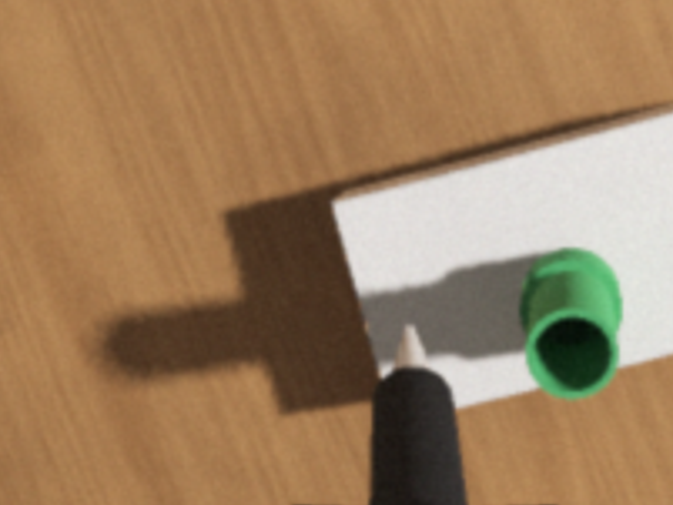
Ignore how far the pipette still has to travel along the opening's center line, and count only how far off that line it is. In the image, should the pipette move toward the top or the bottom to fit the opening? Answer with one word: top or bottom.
bottom
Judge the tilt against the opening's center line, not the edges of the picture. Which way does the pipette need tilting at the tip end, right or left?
Right
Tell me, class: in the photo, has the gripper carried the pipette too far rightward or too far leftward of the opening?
It has carried it too far leftward.
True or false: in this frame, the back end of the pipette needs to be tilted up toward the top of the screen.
True
